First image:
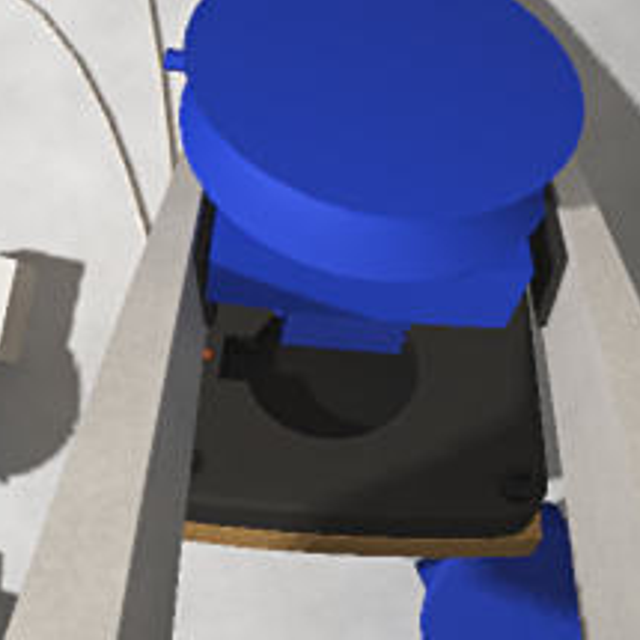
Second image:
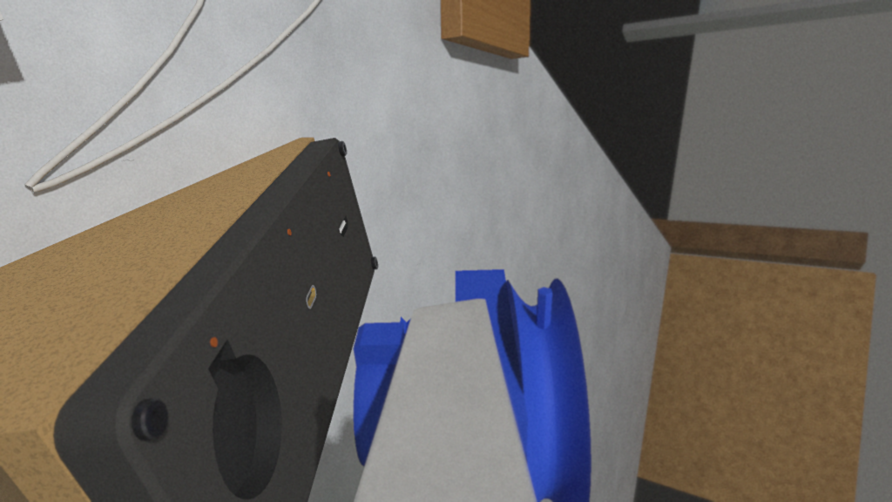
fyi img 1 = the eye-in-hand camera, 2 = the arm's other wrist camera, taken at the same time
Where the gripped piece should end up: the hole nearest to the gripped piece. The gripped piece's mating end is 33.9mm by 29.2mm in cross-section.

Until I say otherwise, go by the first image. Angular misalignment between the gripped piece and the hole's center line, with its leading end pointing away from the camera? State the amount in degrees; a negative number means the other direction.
0
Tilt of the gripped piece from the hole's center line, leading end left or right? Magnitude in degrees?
8° left
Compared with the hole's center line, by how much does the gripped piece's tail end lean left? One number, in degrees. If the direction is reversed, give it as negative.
-8
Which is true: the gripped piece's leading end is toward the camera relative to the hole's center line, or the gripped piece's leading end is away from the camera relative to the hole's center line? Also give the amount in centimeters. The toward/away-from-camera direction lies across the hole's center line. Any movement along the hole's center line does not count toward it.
0.3 cm away
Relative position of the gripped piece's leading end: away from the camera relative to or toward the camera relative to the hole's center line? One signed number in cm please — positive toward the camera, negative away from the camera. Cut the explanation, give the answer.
-0.3
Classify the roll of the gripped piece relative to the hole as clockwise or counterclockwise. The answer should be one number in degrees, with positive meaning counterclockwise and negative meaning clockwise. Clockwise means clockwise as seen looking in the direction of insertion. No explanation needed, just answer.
2
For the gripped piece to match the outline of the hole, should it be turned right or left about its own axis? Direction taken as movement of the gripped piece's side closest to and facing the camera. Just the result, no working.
left
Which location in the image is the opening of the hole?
[332, 364]
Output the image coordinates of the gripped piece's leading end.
[335, 267]
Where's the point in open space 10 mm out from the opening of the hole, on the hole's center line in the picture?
[333, 336]
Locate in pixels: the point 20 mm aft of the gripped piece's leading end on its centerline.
[356, 186]
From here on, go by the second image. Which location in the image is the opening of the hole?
[251, 423]
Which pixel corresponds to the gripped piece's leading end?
[366, 400]
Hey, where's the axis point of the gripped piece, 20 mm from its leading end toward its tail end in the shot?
[453, 398]
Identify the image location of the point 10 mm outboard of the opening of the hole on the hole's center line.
[293, 418]
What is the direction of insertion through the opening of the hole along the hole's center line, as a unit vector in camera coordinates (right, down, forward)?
[-0.98, 0.15, 0.10]
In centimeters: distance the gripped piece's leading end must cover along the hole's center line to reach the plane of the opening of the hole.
2.7 cm
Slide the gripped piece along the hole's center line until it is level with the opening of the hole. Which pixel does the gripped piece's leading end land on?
[255, 415]
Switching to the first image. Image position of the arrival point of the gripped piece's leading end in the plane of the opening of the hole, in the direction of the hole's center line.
[333, 352]
